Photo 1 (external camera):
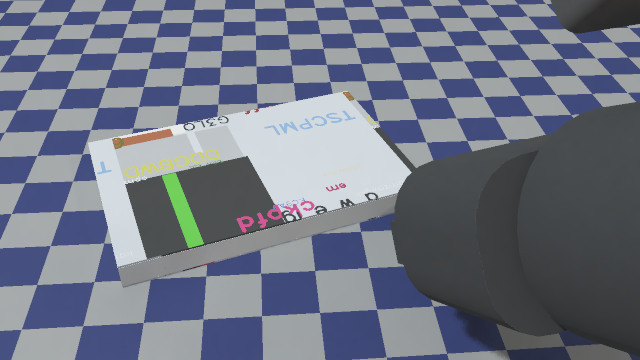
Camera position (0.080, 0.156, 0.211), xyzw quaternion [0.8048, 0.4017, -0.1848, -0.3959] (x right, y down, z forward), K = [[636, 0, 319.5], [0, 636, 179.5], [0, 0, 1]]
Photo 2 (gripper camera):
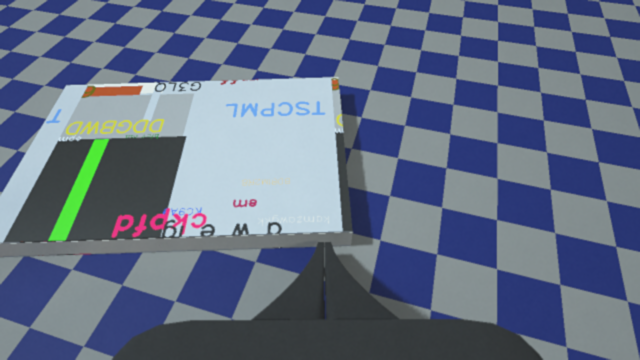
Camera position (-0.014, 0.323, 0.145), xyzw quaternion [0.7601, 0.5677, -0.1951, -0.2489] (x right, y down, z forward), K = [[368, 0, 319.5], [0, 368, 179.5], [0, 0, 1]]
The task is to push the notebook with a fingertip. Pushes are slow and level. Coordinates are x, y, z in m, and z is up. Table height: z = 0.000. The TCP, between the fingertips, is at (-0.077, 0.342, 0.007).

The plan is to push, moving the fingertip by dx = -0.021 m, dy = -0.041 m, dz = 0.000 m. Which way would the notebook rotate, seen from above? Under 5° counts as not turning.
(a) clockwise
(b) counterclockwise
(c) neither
c

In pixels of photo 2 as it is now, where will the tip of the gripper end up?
(218, 235)
